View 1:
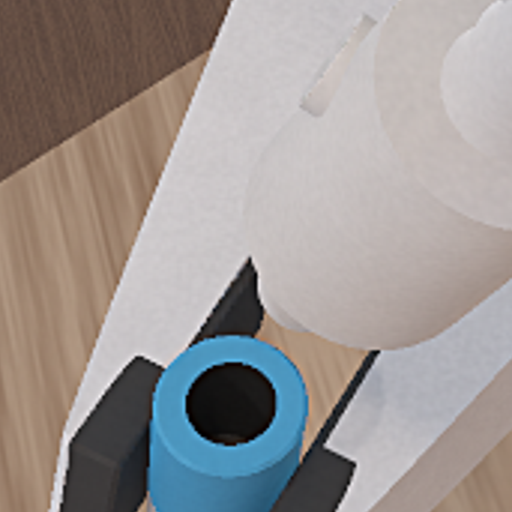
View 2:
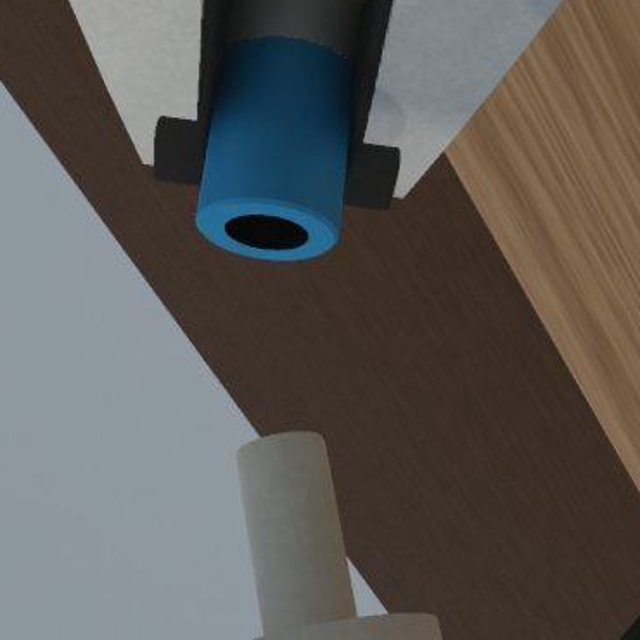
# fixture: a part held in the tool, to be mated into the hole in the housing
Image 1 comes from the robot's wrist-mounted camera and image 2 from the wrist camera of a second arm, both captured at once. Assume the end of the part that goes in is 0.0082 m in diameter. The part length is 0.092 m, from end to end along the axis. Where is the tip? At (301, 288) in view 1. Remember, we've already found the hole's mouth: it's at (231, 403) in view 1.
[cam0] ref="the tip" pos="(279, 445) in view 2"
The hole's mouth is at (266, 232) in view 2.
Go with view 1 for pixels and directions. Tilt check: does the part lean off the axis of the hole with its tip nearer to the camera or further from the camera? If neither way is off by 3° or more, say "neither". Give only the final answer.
Further
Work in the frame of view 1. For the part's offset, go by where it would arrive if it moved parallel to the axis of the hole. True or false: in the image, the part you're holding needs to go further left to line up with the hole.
True
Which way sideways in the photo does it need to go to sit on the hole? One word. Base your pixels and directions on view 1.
left
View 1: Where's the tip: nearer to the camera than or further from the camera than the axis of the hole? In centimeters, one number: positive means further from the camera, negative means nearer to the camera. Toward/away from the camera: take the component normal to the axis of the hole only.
0.18
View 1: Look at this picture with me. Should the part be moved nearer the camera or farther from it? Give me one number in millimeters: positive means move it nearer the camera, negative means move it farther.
+1.8 mm
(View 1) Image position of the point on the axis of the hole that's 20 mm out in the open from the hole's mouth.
(242, 312)
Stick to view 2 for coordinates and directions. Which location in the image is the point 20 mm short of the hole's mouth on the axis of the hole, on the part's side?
(240, 427)
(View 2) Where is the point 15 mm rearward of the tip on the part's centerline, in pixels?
(308, 614)
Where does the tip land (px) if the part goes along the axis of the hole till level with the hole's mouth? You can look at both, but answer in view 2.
(306, 223)
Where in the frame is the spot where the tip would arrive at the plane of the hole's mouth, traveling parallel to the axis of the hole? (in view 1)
(284, 390)
